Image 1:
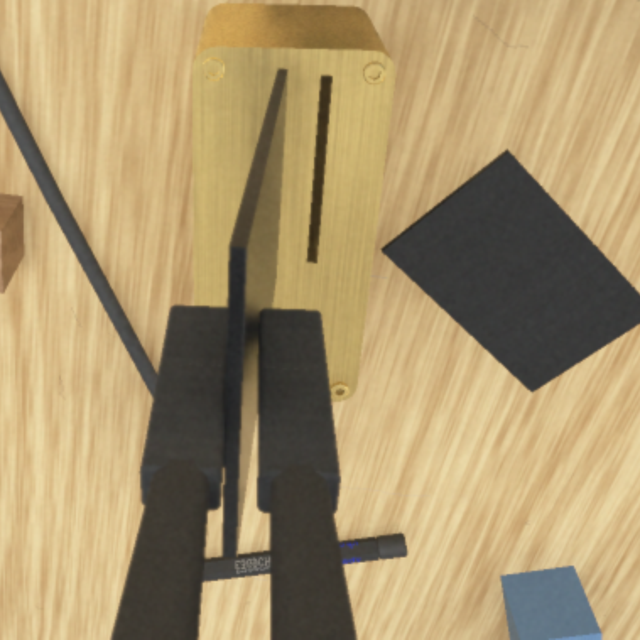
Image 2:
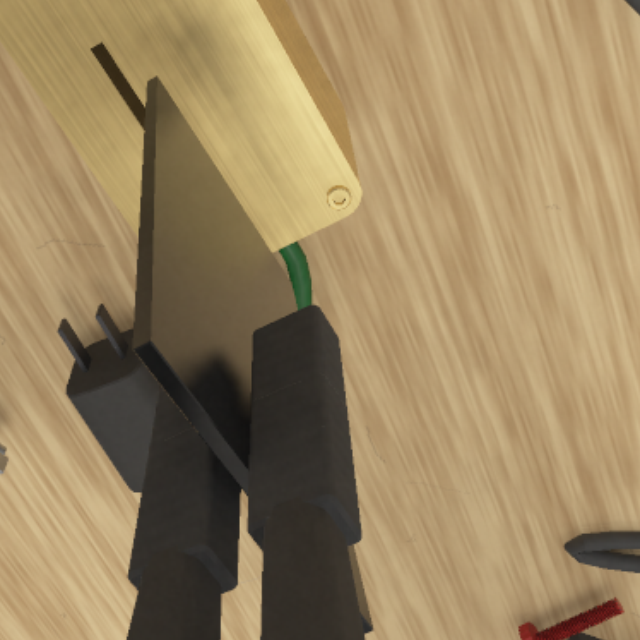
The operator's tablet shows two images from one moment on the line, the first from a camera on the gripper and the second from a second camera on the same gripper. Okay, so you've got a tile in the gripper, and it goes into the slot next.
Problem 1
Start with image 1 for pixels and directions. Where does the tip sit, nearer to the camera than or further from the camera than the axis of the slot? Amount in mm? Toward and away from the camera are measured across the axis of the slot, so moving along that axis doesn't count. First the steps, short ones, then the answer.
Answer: Image 1: tip at (277, 178), slot at (318, 175)
Image 2: tip at (223, 188), slot at (165, 151)
Let g be the gap along the axis, d the offset away from image 1's camera, and s the offset to the right in image 1
s ≈ -10.6 mm
In image 1 it looks -0.8 mm out along the axis: 0.42 g + 0.91 d + 0.06 s = -0.8
In image 2 it looks 4.3 mm out along the axis: 0.4 g - 0.54 d + 0.74 s = 4.3
Solving: g = 18.6 mm, d = -8.7 mm
Final answer: Nearer, 8.7 mm
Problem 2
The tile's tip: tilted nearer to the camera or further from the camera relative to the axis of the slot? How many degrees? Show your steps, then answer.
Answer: Tip at (277, 178)
50 mm back along its center line: (258, 279)
If it were straight, that would be at (282, 291)
The difference has a component of 13.0 px nearer to the camera
At about 4.54 px/mm, that's 13.0 / 4.54 = 2.9 mm
Its rear end leans asin(2.9 / 50) = 3° that way, so its tip points further from the camera
Final answer: Further, 3°
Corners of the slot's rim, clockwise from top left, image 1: (320, 75), (332, 75), (317, 263), (306, 262)
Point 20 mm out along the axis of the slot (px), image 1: (324, 209)
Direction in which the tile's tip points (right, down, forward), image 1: [0.13, -0.44, 0.89]
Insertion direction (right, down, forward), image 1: [0.04, -0.48, 0.87]
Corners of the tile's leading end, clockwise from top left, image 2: (147, 81), (157, 75), (291, 282), (282, 287)
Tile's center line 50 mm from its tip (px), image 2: (241, 321)
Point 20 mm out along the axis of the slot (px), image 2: (155, 189)
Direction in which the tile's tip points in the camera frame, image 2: [-0.06, -0.48, 0.88]
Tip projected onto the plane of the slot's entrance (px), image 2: (227, 152)
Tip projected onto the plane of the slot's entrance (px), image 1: (276, 149)
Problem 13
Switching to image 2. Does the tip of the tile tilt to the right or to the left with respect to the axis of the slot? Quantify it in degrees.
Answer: Left, 6°
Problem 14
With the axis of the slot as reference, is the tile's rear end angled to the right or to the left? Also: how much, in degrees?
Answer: Right, 6°
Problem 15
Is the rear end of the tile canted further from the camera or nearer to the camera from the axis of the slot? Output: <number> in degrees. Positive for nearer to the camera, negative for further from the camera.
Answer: 1
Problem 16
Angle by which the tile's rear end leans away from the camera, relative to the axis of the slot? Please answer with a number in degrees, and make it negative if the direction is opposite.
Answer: -1
